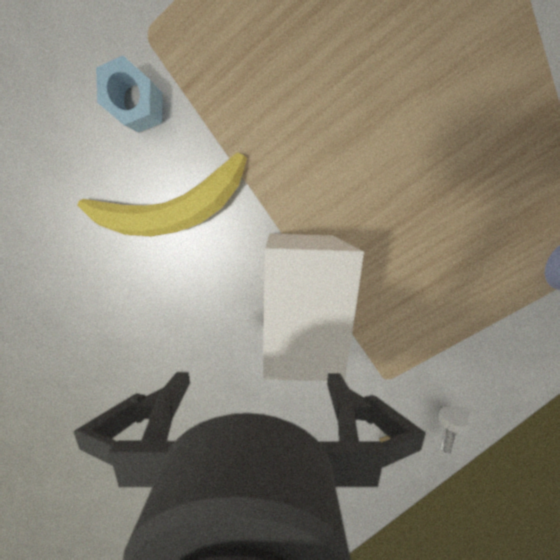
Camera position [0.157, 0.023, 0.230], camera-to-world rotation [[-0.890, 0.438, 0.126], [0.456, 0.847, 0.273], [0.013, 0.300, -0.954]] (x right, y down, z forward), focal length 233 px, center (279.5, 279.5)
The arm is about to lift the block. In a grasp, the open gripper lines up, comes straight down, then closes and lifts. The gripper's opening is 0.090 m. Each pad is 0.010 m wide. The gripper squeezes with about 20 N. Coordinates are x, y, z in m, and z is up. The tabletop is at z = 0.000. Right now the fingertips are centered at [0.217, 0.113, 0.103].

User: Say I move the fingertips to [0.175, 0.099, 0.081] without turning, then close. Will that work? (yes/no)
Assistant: yes

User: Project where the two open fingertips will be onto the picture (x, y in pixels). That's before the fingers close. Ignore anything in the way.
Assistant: [240, 317] and [367, 319]
